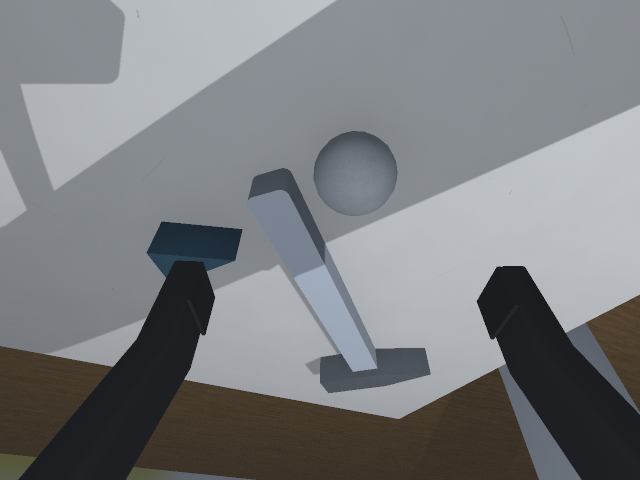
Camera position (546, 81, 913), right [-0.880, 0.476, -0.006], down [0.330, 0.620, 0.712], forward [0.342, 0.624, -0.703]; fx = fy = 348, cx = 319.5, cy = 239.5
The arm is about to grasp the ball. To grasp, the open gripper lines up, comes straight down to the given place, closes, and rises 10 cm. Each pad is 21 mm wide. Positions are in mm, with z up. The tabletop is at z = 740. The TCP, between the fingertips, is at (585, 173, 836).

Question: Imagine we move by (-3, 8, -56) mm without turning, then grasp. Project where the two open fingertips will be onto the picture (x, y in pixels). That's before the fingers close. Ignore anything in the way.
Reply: (252, 196) and (456, 199)

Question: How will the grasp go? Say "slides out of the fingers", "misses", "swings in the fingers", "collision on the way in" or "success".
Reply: slides out of the fingers

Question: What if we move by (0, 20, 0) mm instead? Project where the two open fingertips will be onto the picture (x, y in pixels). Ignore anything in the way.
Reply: (244, 307) and (494, 311)

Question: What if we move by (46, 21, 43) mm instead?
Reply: (121, 446) and (401, 449)

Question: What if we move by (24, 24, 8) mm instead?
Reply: (197, 345) and (440, 349)

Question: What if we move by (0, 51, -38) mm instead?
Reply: (292, 275) and (479, 278)
